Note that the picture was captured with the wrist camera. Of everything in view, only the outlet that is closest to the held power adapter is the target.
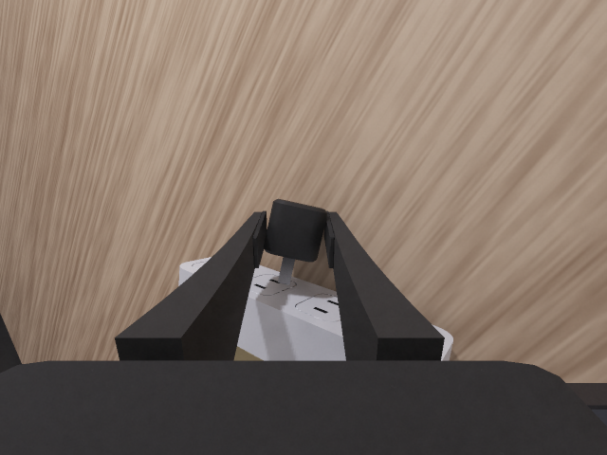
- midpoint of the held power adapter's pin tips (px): (283, 280)
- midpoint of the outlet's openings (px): (267, 283)
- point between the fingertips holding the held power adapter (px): (295, 223)
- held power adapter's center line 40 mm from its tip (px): (299, 207)
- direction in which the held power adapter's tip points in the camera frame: [-0.21, 0.97, 0.08]
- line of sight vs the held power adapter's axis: 75.7°
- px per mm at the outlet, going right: 1.8
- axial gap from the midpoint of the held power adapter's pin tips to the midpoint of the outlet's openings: 4.7 mm
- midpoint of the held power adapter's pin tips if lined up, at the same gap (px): (268, 275)
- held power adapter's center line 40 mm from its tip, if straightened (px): (291, 207)
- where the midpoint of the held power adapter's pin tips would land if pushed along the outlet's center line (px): (283, 288)
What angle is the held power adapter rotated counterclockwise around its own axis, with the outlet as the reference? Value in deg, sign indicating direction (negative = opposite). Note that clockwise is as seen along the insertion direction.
35.5
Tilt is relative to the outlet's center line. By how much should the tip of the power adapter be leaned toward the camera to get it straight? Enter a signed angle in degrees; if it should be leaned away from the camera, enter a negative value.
-5.3°
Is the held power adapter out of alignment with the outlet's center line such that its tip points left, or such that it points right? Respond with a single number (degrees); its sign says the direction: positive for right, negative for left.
-6.2
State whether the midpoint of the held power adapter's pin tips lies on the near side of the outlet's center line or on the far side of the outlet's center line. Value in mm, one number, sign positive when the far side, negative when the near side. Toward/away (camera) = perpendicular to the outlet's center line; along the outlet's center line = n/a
-5.7
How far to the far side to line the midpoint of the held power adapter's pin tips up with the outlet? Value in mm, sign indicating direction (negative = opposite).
5.7
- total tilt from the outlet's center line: 8.2°
